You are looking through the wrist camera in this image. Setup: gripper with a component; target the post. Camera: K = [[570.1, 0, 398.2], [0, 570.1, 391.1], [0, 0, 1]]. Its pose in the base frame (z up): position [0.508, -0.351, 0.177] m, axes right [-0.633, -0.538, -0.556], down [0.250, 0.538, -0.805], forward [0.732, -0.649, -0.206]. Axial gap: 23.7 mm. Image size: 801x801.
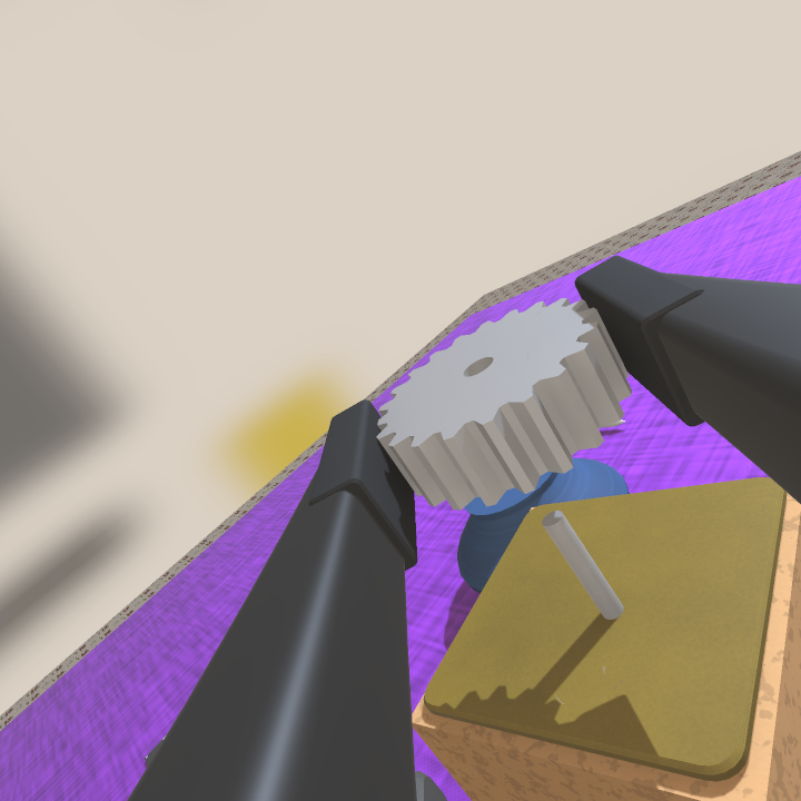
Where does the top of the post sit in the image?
(552, 518)
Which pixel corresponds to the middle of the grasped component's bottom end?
(512, 425)
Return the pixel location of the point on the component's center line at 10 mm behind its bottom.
(490, 387)
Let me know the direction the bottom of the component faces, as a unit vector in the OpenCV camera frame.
[0.52, 0.79, 0.31]
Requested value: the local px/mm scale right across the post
4.5
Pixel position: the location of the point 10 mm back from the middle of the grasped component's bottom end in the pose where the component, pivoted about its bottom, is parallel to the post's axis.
(488, 387)
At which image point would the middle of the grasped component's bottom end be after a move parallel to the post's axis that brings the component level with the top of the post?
(568, 510)
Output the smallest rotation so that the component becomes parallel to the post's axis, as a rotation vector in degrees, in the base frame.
[3, 6, 0]
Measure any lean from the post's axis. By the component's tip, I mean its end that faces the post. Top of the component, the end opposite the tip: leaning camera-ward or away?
Camera-ward
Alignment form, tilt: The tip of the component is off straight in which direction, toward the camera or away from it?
The tip is off straight by 6° away from the camera.
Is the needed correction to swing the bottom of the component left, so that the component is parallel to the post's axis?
No
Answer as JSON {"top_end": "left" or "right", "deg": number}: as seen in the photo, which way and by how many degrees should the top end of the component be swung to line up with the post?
{"top_end": "left", "deg": 2}
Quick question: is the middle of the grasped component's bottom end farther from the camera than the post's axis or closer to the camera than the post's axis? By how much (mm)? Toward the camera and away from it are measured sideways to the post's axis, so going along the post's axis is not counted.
1 mm closer
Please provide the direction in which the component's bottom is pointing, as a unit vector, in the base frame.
[0.10, -0.06, -0.99]
